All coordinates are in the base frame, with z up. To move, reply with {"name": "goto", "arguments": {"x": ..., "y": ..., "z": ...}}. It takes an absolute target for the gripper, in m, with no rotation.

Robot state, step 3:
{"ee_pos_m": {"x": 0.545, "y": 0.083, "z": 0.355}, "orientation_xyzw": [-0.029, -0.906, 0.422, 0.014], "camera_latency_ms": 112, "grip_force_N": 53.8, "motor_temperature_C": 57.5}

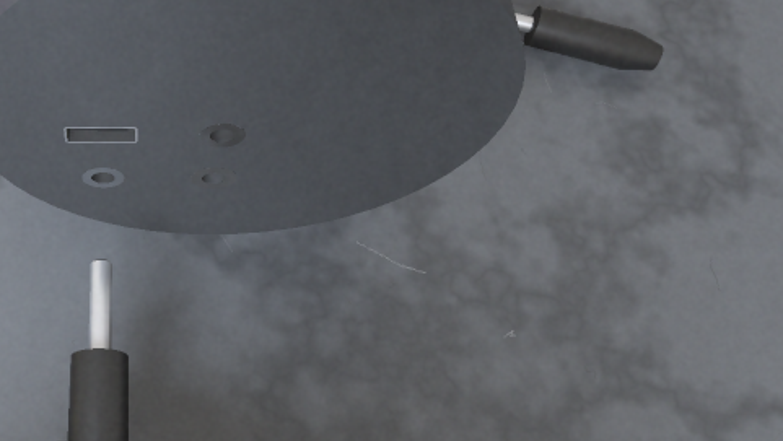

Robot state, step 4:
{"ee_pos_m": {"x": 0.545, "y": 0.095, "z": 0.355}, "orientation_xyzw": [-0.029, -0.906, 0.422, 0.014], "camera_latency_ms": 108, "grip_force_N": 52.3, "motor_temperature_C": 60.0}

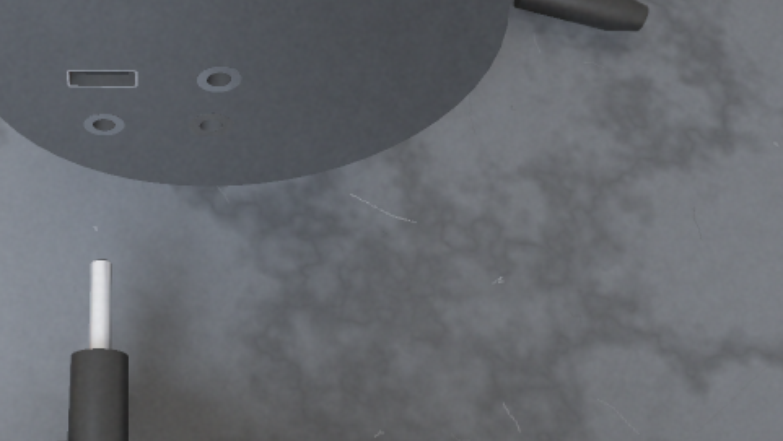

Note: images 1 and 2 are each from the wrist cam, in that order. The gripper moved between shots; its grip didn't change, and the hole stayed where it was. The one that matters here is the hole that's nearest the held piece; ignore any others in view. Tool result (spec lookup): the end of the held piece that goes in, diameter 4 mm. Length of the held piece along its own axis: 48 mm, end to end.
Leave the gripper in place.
{"name": "goto", "arguments": {"x": 0.545, "y": 0.095, "z": 0.355}}

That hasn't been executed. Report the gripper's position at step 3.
{"x": 0.545, "y": 0.083, "z": 0.355}
